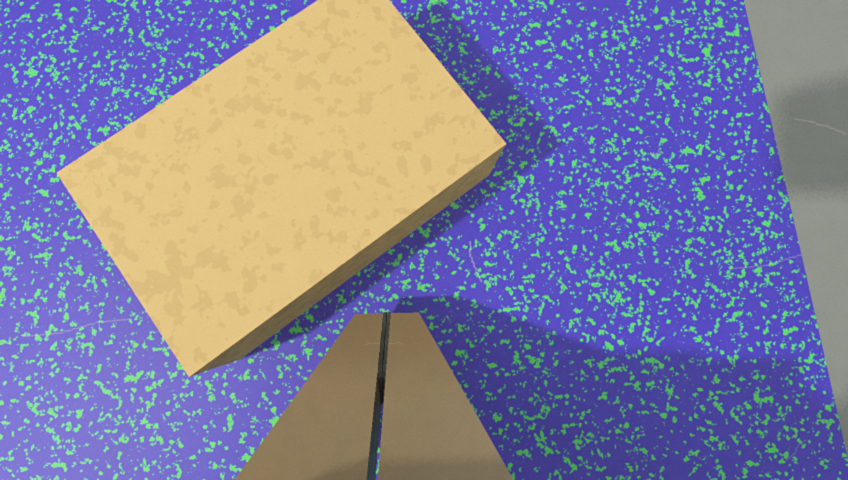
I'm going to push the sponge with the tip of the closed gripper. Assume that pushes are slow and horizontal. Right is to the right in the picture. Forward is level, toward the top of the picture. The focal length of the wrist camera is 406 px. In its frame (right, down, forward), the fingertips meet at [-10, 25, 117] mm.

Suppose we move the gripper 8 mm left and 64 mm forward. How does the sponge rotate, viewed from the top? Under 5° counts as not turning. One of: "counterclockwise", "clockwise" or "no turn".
counterclockwise

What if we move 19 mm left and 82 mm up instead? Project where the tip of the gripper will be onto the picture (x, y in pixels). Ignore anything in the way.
[92, 385]

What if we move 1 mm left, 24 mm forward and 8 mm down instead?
[387, 247]
